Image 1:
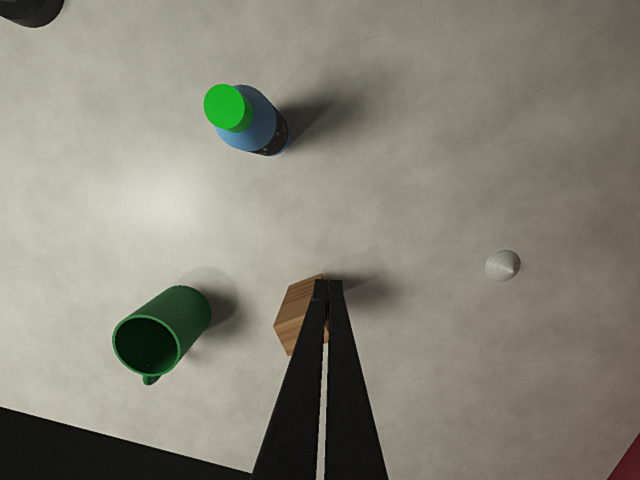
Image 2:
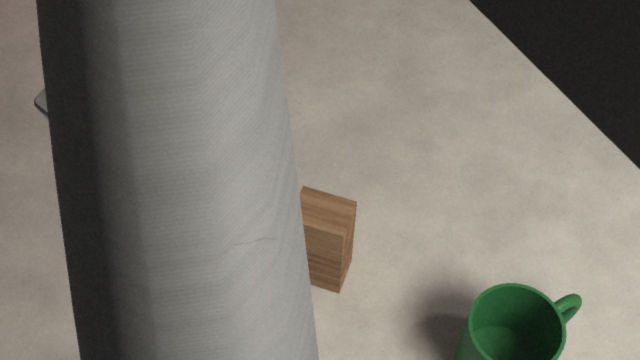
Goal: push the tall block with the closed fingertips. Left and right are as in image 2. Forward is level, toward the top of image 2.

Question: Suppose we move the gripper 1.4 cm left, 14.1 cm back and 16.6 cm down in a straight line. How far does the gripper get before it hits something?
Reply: About 14.7 cm
